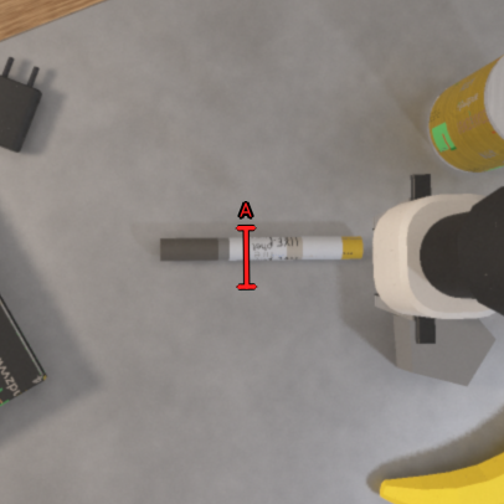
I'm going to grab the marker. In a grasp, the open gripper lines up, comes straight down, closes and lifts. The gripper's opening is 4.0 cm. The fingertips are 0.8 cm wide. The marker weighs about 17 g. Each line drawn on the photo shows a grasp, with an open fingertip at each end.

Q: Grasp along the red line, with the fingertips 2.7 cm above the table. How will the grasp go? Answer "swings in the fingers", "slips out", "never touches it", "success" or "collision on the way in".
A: never touches it
